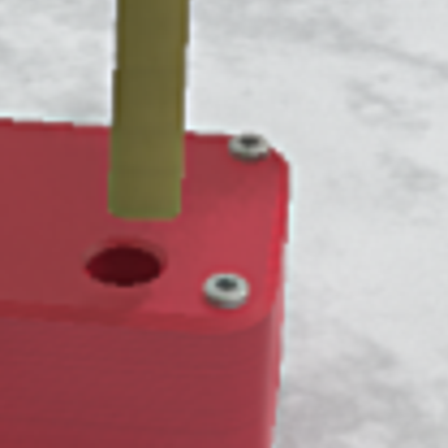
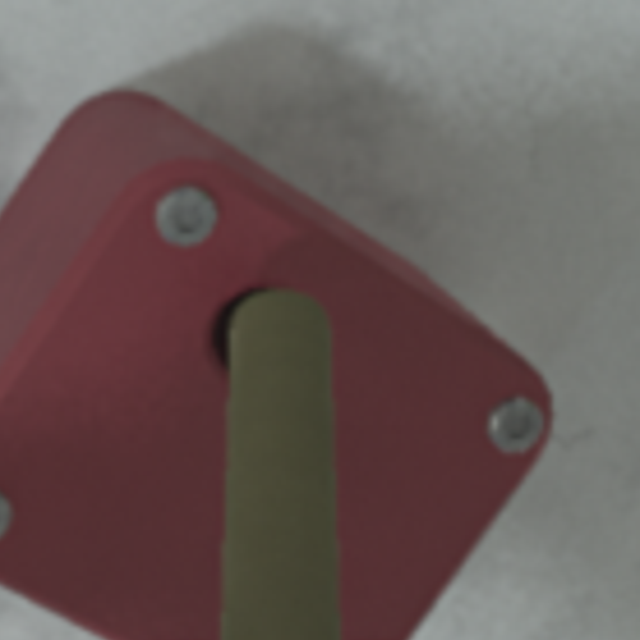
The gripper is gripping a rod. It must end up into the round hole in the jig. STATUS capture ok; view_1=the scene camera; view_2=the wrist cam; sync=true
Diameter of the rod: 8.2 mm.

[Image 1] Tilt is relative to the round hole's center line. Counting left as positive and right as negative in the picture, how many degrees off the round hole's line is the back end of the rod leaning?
-2°
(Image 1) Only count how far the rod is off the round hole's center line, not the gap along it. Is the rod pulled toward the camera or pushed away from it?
pulled
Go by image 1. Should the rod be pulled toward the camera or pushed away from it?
pushed
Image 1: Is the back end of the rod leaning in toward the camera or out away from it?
away
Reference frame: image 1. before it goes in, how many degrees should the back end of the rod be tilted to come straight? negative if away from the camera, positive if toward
+25°
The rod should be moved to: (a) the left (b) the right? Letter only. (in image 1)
a
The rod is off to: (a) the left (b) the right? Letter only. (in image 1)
b
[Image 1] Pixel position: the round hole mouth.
(124, 260)
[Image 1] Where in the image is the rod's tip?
(143, 216)
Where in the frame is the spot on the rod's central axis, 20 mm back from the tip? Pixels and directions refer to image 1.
(151, 35)
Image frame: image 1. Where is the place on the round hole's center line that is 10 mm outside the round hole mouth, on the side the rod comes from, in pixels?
(124, 186)
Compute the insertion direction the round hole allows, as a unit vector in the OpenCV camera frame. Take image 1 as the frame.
[-0.03, 0.82, 0.58]
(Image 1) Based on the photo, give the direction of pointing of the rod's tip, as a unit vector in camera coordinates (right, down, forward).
[-0.05, 0.98, 0.17]
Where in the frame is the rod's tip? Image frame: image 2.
(280, 323)
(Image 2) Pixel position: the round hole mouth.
(261, 336)
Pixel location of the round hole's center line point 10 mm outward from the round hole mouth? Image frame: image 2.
(291, 373)
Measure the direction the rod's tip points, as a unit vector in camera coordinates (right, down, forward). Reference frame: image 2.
[0.00, -0.59, 0.80]
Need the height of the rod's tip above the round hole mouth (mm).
8.0 mm
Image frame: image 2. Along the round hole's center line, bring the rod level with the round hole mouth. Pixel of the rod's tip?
(257, 296)
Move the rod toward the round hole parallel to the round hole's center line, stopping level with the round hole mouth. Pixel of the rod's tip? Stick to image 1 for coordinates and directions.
(143, 276)
